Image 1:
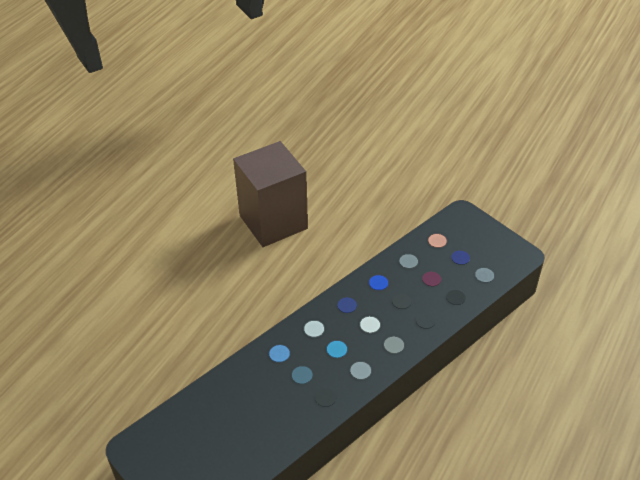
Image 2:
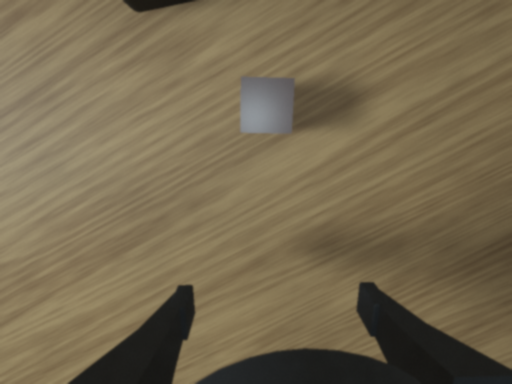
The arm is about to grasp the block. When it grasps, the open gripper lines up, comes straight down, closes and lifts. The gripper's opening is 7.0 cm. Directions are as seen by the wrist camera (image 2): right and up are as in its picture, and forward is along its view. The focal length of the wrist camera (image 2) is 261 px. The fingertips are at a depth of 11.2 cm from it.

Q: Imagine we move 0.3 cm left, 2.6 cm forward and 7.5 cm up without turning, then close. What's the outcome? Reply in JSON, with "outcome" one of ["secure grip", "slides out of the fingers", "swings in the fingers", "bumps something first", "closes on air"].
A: {"outcome": "secure grip"}

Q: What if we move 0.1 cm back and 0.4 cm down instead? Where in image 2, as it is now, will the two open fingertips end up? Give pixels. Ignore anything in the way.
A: (193, 310) and (358, 308)

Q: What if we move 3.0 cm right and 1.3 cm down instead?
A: (265, 329) and (427, 326)

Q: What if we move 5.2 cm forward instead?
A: (214, 265) and (325, 263)

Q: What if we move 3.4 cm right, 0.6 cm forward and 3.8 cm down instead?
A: (274, 377) and (428, 374)

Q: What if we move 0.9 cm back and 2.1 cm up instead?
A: (189, 255) and (365, 253)
